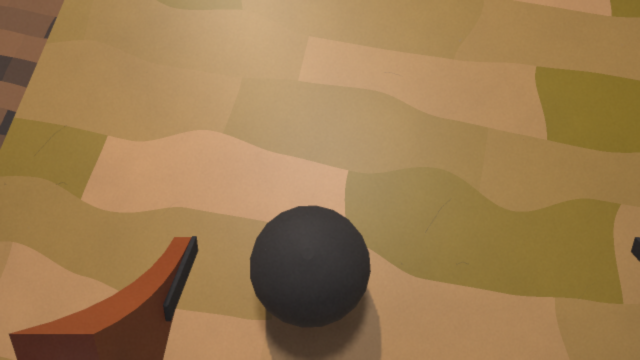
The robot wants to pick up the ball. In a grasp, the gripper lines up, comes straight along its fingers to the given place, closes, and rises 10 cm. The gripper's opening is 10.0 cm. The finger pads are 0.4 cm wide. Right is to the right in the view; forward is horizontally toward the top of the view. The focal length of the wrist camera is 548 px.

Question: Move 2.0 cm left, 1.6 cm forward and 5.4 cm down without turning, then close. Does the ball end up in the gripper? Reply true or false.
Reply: false
